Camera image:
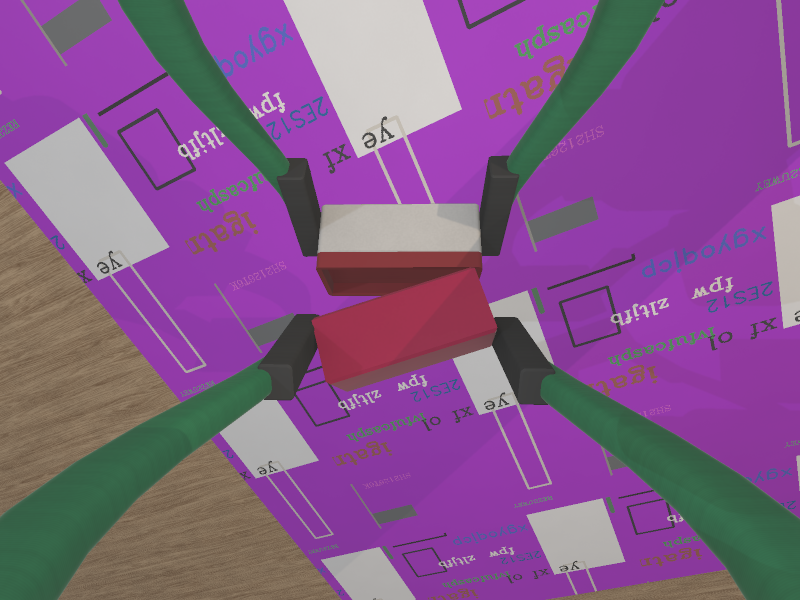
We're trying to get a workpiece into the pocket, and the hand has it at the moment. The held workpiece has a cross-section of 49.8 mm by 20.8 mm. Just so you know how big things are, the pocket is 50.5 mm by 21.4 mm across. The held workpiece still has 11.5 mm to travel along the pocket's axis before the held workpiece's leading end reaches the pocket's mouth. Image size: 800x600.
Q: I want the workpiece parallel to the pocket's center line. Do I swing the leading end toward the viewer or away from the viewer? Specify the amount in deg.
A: away, 1°
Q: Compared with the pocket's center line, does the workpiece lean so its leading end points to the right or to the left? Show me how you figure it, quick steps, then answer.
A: Leading end at (396, 302)
20 mm back along its center line: (415, 362)
If it were straight, that would be at (395, 365)
The difference has a component of 19.6 px to the right
At about 3.36 px/mm, that's 19.6 / 3.36 = 5.8 mm
Its tail end leans asin(5.8 / 20) = 17° that way, so its leading end points to the left
Answer: left
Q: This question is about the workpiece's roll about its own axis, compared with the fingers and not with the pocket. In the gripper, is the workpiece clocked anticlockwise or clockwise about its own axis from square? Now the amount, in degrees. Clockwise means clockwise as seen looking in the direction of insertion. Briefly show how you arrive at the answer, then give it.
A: Across its leading end, its midline runs from (324, 325) to (470, 278)
Square in the fingers, that would run from (321, 322) to (469, 282)
So it's rolled about 8° anticlockwise
Answer: anticlockwise, 8°
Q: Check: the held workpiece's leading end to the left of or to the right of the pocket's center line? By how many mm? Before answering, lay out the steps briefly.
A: Leading end at (396, 302), pocket at (399, 282)
Gap along the axis ≈ 11.5 mm
Pushed straight in, it lands at (397, 268)
Its miss has a component of 2.7 px to the left
Scale that way ≈ 2.99 px/mm
Offset = 2.7 / 2.99 = 0.9 mm
Answer: left, 0.9 mm
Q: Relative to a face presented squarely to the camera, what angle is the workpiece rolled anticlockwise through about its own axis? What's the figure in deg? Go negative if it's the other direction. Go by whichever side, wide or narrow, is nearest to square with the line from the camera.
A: 3
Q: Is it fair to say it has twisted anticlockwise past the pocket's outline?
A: Yes
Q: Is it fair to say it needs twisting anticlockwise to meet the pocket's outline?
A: No
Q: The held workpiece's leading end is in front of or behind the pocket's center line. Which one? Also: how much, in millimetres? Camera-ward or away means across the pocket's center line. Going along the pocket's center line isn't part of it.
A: in front, 11.1 mm
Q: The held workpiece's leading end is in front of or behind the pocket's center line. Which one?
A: in front
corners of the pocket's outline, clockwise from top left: (321, 269), (477, 269), (469, 294), (332, 294)
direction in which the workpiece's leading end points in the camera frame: [-0.28, -0.90, 0.33]
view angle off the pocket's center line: 67°
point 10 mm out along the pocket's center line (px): (399, 309)
